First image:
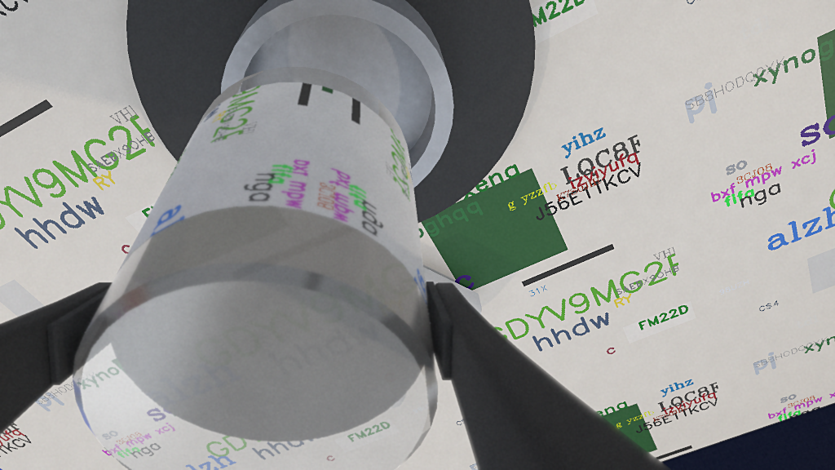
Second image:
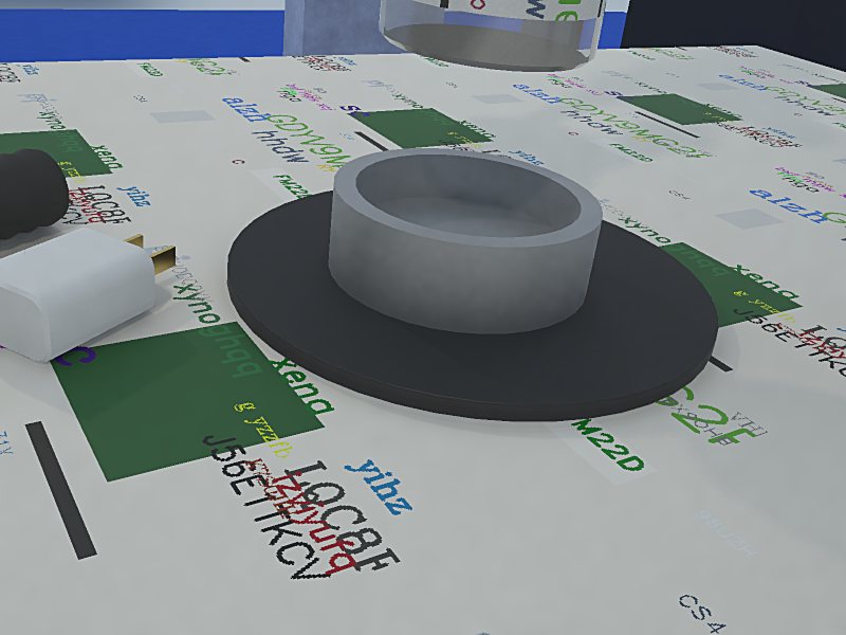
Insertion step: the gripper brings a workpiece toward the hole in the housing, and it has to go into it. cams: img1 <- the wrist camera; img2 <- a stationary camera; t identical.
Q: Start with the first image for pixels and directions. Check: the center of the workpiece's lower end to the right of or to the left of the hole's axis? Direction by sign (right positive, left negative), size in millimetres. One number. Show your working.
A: Leading end at (304, 168), hole at (339, 114)
Gap along the axis ≈ 43.1 mm
Pushed straight in, it lands at (314, 112)
Its miss has a component of 24.9 px left
Scale that way ≈ 2.77 px/mm
Offset = 24.9 / 2.77 = 9.0 mm
So: -9.0

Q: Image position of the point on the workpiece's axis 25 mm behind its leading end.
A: (296, 211)

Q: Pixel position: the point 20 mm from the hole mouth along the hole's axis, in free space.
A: (336, 137)

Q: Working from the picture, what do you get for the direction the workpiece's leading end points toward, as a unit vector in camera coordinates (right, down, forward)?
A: [-0.07, -0.56, 0.83]

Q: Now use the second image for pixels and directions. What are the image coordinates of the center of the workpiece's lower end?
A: (486, 45)

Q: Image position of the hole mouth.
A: (468, 191)

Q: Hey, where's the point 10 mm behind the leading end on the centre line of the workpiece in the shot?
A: (491, 11)

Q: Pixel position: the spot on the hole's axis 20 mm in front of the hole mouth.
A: (477, 129)

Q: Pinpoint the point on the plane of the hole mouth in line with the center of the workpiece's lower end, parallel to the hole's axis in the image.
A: (467, 181)
